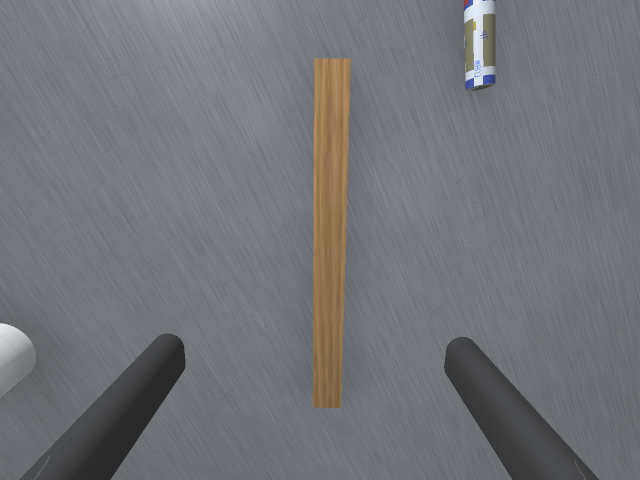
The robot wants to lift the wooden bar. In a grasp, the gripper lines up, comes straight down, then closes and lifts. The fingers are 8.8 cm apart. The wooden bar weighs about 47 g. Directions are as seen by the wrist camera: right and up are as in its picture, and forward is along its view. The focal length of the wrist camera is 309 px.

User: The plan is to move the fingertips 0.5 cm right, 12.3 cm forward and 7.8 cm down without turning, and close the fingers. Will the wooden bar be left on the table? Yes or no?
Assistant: No
